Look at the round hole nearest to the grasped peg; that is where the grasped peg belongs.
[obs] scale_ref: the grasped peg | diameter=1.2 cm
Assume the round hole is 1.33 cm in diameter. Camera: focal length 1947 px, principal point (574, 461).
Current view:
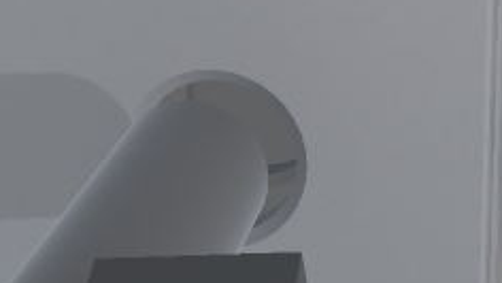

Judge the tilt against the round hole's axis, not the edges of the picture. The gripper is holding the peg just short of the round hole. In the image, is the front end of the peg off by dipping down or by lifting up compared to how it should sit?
up

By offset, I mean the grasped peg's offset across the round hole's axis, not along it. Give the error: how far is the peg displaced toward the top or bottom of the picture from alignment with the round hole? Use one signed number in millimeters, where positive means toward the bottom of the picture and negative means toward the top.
-1.3 mm

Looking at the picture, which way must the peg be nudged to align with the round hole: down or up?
Down

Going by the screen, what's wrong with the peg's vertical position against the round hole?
It's high
